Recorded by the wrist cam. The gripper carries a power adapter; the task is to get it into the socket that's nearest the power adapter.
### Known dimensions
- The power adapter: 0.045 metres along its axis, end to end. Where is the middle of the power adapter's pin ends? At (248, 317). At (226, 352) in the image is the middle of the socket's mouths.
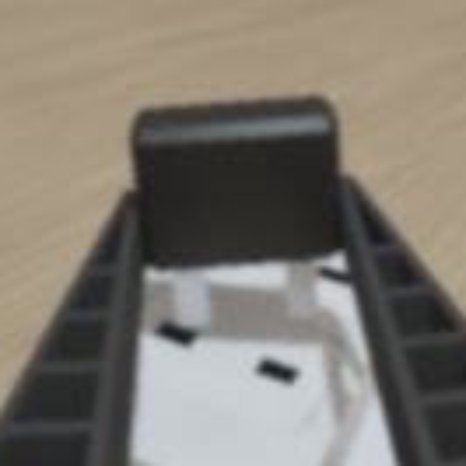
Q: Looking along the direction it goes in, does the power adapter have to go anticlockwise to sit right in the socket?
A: No

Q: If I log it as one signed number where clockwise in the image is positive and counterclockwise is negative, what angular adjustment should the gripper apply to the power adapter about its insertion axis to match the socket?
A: 24°
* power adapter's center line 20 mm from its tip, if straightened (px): (262, 236)

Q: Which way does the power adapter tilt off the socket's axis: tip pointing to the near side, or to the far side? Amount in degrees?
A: near side, 2°

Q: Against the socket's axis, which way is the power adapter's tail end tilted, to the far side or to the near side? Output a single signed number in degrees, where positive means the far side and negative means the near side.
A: 2

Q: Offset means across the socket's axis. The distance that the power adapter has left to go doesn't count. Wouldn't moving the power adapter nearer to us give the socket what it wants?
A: Yes

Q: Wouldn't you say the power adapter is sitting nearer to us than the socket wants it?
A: No

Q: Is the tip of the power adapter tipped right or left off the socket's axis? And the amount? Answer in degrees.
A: right, 12°

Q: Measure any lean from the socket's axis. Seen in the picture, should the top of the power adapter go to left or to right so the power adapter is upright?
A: right

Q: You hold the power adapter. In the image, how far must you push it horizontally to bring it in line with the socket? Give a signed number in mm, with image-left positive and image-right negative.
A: +3.3 mm
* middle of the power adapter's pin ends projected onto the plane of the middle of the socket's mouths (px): (246, 332)
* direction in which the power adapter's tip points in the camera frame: [0.05, 0.92, 0.40]
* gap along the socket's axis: 3.8 mm
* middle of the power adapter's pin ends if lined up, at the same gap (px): (228, 338)
